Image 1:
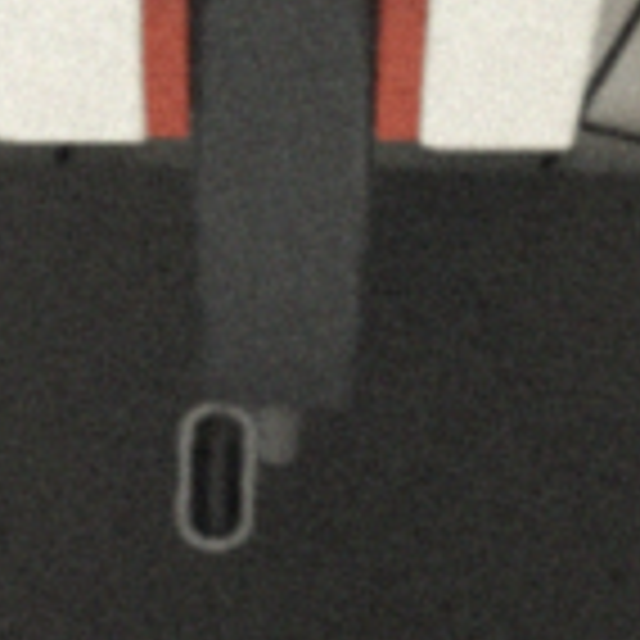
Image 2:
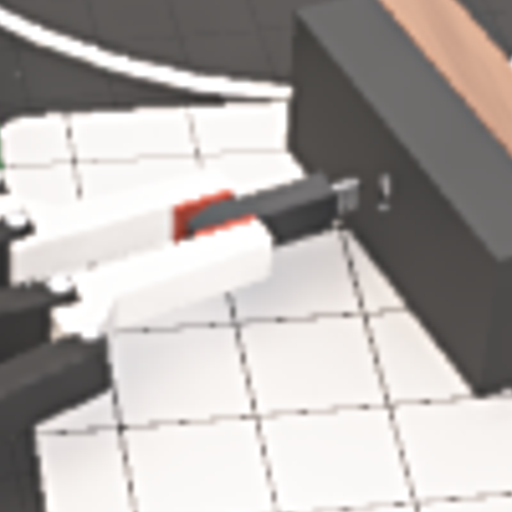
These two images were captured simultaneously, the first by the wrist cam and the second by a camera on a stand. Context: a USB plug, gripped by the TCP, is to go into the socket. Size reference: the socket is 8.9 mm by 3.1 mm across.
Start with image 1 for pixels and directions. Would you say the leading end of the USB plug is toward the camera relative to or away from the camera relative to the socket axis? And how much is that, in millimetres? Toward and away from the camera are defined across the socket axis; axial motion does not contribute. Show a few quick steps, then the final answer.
Image 1: tip at (278, 403), socket at (216, 475)
Image 2: tip at (356, 192), socket at (383, 191)
Let g be the gap along the axis, d the offset away from image 1's camera, and s the offset to the right in image 1
s ≈ 3.4 mm
In image 1 it looks 3.8 mm out along the axis: 0.58 g + 0.81 d - 0.01 s = 3.8
In image 2 it looks 5.7 mm out along the axis: 0.91 g + 0.29 d + 0.29 s = 5.7
Solving: g = 4.8 mm, d = 1.3 mm
So: 1.3 mm away
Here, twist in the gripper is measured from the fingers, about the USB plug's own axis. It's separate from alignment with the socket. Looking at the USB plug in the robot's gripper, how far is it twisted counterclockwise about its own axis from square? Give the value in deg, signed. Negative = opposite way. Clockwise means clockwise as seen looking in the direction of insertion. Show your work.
Across its tip, its midline runs from (255, 403) to (301, 404)
Square in the fingers, that would run from (255, 403) to (301, 404)
So it's rolled about 0°
So: 0
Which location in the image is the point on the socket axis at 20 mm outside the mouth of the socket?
(213, 241)
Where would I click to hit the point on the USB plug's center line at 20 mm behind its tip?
(282, 157)
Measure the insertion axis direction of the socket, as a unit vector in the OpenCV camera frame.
[-0.01, 0.62, 0.79]
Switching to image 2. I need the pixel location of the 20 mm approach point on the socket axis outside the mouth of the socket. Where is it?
(303, 215)
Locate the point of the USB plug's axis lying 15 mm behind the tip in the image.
(297, 210)
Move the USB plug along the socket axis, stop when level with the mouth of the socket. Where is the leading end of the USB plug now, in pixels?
(375, 187)
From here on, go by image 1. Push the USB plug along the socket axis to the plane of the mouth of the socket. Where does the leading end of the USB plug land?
(277, 455)
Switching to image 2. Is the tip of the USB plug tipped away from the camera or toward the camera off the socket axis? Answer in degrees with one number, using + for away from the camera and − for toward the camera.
0
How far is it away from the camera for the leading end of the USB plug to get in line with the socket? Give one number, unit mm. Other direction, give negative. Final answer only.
-3.3
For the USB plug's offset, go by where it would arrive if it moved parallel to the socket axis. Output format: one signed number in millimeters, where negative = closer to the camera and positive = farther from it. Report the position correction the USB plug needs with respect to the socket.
-3.3
